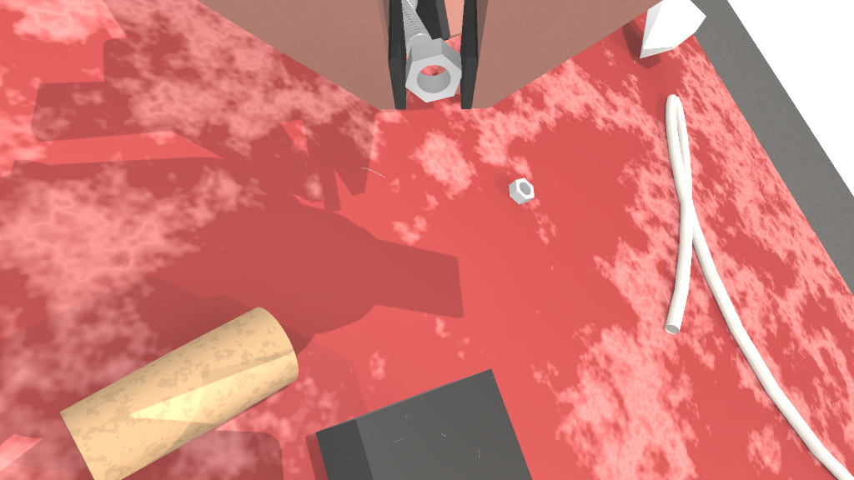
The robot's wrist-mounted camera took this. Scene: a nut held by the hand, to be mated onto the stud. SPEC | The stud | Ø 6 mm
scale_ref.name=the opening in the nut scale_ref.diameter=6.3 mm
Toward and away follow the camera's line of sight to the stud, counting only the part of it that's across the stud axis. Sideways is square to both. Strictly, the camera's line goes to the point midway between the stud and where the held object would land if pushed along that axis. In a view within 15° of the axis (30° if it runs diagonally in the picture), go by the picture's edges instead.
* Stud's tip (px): (419, 47)
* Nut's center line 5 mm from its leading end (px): (433, 79)
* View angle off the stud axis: 37°
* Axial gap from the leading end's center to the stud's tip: 8.4 mm

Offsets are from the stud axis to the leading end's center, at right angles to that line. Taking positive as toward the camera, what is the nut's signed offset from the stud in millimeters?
+1.9 mm

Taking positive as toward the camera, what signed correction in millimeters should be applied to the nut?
-1.9 mm
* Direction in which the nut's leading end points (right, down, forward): [-0.04, -0.83, 0.56]

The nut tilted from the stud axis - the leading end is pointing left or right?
Right

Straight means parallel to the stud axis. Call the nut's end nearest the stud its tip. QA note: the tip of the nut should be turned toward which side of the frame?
Left
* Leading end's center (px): (432, 62)
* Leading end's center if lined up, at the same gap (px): (433, 71)
